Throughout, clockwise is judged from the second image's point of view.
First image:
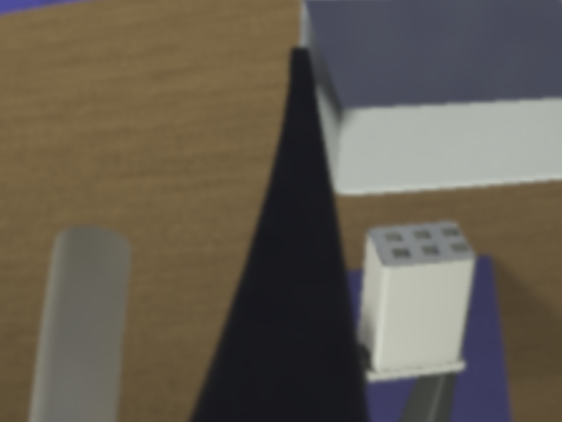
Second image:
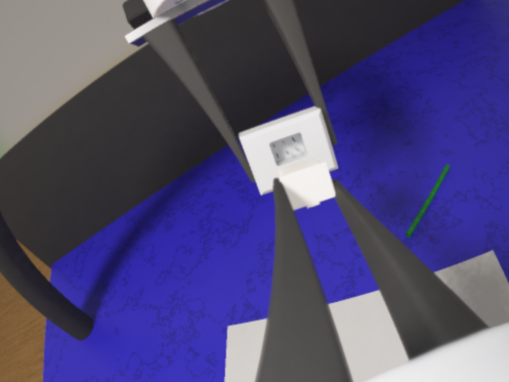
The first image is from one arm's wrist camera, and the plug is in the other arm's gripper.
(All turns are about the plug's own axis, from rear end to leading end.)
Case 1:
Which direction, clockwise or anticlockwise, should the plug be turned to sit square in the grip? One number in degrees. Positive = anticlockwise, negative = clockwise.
-21

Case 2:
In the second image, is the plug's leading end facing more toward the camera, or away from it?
away

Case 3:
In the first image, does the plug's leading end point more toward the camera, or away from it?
toward
